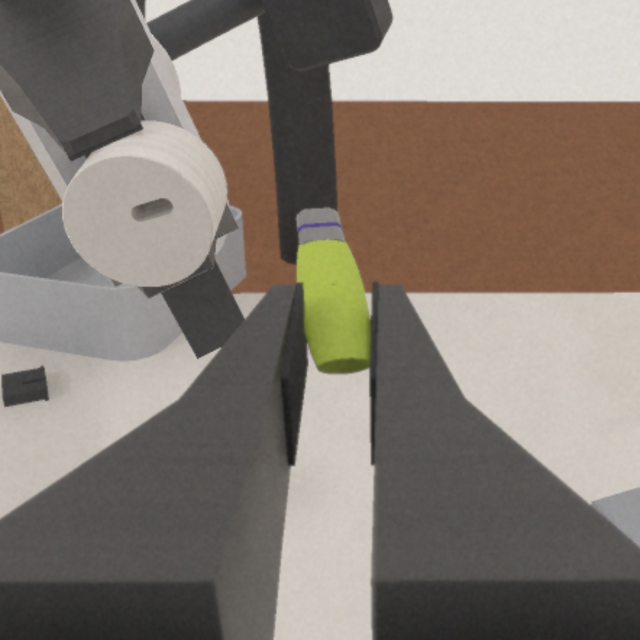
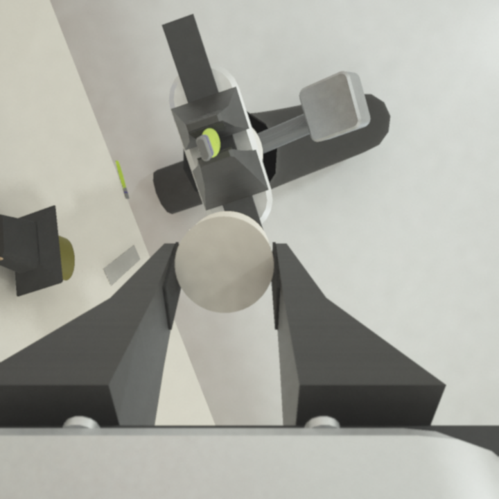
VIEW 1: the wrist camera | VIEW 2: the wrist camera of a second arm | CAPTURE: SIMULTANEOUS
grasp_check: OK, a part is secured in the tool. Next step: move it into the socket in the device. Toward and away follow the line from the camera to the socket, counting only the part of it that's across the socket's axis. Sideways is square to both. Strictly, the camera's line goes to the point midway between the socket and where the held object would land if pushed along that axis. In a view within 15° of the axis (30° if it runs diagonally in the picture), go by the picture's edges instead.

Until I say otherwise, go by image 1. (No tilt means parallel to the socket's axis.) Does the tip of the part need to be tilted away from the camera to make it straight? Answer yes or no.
no
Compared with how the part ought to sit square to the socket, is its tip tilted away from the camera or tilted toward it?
Away from the camera
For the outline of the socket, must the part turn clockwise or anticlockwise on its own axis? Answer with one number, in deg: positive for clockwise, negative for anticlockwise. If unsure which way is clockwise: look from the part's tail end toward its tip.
-18
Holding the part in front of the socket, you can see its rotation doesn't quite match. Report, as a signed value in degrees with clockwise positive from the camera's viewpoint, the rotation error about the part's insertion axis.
+18 degrees
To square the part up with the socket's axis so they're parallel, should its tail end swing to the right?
No
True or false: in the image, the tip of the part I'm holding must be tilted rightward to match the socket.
True
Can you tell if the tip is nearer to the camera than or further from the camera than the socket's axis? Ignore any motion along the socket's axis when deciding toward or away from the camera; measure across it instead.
Nearer
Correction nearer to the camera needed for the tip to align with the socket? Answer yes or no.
No
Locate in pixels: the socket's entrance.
(151, 210)
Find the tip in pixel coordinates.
(317, 214)
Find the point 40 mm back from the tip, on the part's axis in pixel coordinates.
(339, 335)
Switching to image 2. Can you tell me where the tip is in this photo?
(202, 149)
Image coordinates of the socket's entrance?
(233, 242)
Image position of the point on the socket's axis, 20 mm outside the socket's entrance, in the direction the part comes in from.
(235, 233)
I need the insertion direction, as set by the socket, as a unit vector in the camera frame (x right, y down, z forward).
[0.00, 0.18, -0.98]
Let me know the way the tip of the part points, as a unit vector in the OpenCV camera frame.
[-0.01, 0.32, -0.95]
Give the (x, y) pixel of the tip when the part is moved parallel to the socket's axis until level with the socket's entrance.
(202, 149)
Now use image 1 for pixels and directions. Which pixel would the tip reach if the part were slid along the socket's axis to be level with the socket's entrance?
(317, 209)
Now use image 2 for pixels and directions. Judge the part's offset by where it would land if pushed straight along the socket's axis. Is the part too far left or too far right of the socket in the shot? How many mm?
Left, 9 mm
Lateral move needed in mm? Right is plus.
9 mm
